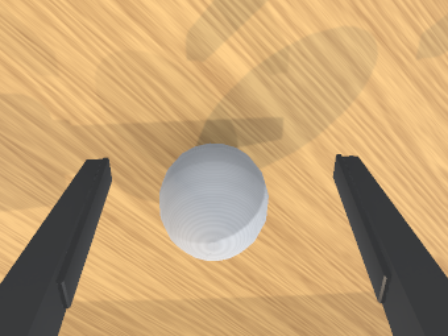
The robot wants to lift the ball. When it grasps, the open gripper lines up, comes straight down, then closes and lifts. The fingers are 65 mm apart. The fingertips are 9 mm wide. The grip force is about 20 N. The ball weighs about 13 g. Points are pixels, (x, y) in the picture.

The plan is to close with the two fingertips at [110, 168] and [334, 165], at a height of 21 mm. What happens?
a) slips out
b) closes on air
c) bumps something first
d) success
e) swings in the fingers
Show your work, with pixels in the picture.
Way in: clear.
The fingers overlap it by 8 mm from their tips.
They meet a corner or a slope.
That's too steep for friction to hold.
Answer: a
